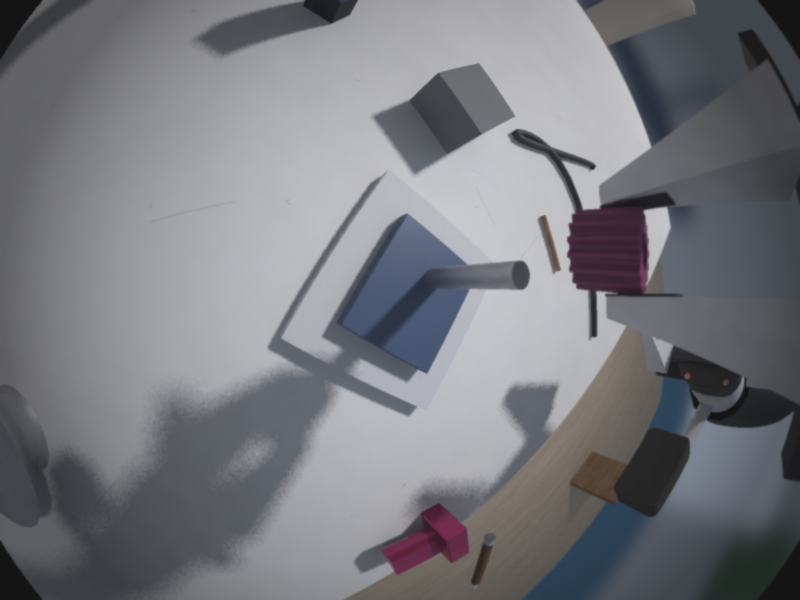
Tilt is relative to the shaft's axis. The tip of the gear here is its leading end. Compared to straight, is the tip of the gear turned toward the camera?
Yes

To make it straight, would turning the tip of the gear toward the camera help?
No

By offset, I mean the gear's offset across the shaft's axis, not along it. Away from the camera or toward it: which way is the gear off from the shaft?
away

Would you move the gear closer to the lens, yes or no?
Yes

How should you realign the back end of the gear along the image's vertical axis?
Tilt it up

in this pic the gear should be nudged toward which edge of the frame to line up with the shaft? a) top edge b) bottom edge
b

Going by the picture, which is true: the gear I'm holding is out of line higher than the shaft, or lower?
higher

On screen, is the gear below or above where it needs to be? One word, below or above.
above
